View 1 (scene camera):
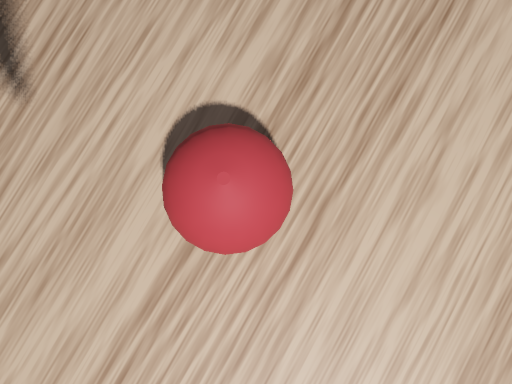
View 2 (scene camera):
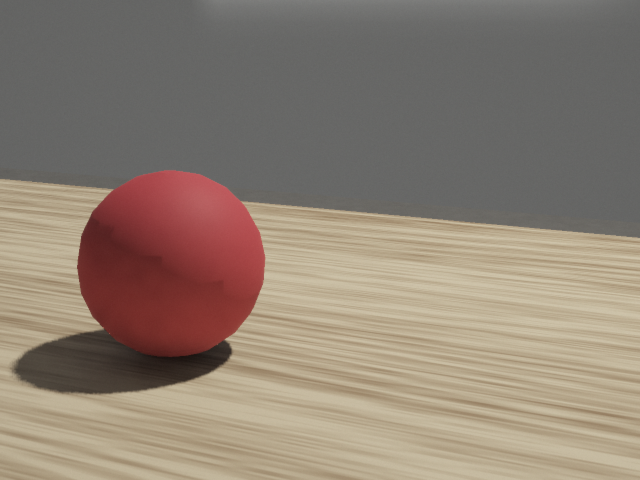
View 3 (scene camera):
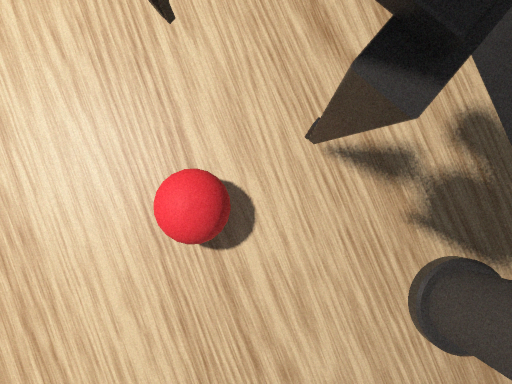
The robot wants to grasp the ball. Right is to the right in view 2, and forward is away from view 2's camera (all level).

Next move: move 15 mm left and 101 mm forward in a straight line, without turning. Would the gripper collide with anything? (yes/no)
no
